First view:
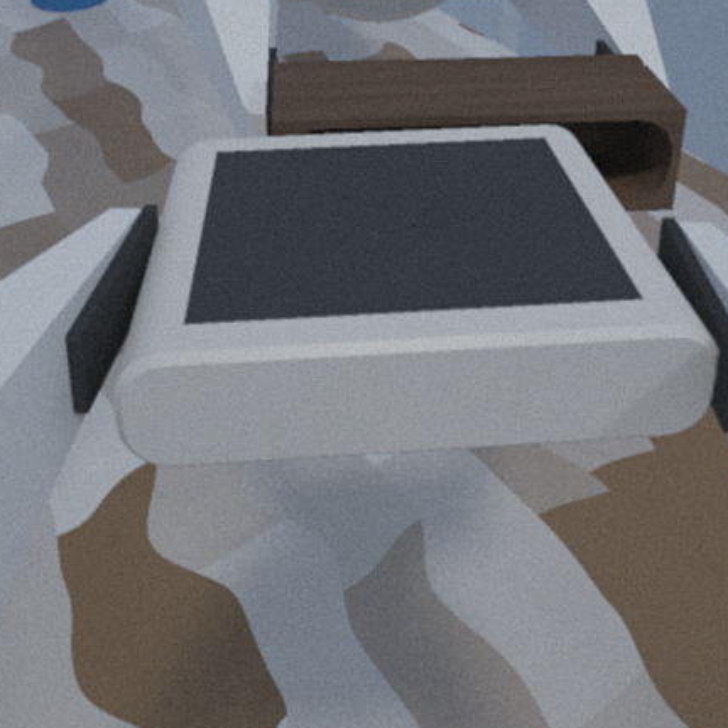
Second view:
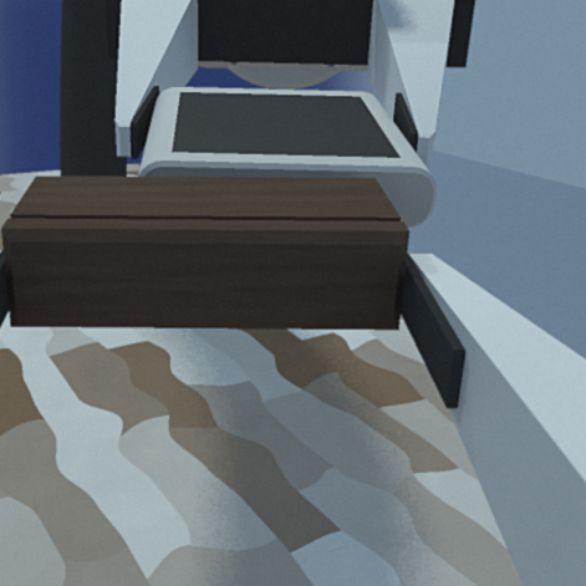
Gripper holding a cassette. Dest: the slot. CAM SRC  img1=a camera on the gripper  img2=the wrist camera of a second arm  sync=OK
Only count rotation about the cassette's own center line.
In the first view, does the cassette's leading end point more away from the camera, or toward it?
Away

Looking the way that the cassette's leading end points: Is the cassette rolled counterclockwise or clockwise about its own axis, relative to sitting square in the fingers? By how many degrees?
Counterclockwise, 2 degrees

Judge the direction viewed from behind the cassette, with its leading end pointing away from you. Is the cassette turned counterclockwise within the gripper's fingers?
Yes
